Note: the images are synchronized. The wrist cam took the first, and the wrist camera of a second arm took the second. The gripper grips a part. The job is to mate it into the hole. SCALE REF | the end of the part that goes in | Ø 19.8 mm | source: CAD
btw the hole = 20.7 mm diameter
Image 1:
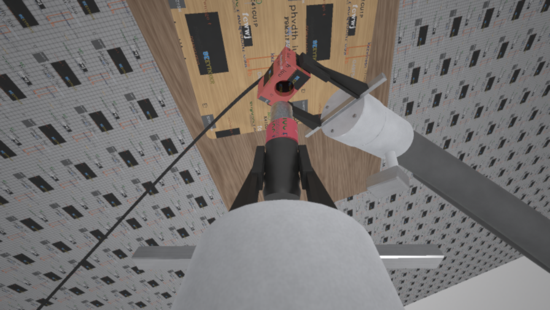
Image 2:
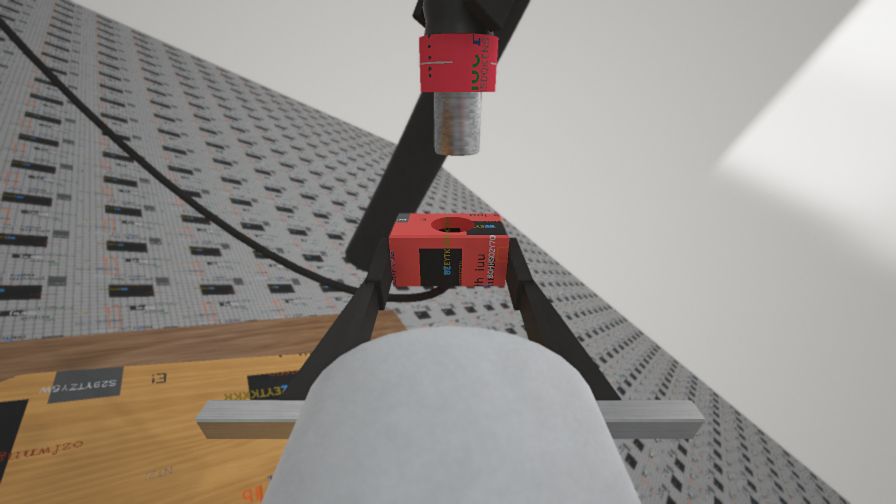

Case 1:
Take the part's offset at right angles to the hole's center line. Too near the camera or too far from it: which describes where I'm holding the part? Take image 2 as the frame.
Too far from it.

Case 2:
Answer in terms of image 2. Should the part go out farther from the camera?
No

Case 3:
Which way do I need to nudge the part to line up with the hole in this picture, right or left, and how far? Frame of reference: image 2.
Left, 2 mm

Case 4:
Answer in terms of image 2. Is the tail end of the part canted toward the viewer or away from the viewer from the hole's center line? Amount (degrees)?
0 deg

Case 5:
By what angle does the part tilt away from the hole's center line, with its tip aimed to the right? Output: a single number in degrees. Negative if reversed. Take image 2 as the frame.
0
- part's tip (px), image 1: (281, 108)
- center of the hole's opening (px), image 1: (284, 88)
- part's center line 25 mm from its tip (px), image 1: (281, 130)
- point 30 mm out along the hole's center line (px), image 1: (284, 110)
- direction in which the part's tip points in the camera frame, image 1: [0.01, -0.85, 0.53]
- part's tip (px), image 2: (457, 152)
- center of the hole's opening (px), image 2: (452, 224)
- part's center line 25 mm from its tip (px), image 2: (457, 89)
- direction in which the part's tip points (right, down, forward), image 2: [0.00, 0.90, 0.44]
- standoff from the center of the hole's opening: 32 mm
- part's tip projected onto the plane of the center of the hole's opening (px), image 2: (456, 220)
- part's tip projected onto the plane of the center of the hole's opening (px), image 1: (281, 85)
